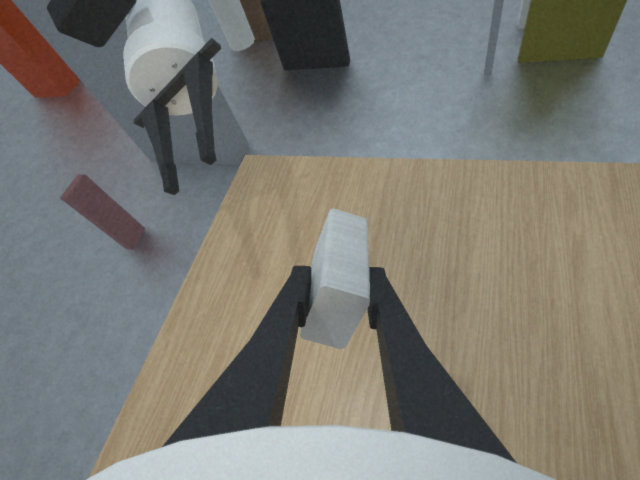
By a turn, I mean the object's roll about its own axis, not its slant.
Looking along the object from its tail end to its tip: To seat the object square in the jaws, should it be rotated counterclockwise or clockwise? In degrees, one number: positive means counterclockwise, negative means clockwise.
+18.0
